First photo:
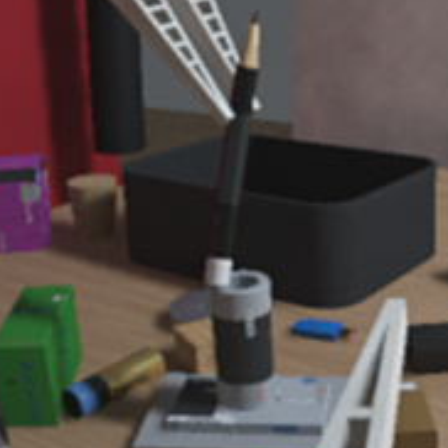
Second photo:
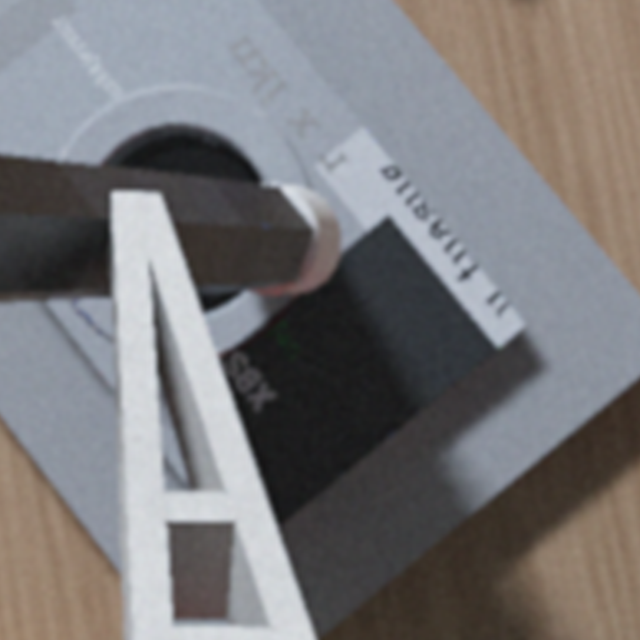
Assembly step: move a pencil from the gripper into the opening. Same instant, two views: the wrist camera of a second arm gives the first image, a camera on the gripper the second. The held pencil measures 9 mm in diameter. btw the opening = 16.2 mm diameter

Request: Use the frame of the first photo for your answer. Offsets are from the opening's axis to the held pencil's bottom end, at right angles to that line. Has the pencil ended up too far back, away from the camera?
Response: No
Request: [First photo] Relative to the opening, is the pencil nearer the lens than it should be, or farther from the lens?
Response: Nearer
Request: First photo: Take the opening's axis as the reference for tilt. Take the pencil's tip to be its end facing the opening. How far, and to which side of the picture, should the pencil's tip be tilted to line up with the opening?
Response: 11° to the right
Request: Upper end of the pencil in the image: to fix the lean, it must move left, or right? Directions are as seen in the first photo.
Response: left
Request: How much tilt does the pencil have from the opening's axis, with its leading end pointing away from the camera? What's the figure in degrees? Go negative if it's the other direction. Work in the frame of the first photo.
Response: -10
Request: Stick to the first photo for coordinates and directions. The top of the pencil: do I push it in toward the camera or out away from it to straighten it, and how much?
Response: In toward the camera, 10 degrees
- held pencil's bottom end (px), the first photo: [216, 284]
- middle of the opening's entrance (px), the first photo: [238, 281]
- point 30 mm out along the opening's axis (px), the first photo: [234, 205]
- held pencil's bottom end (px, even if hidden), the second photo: [292, 239]
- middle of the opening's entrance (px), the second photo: [179, 221]
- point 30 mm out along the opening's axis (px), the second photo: [164, 210]
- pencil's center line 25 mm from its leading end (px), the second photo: [211, 237]
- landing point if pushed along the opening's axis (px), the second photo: [292, 239]
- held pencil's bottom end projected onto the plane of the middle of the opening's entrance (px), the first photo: [216, 287]
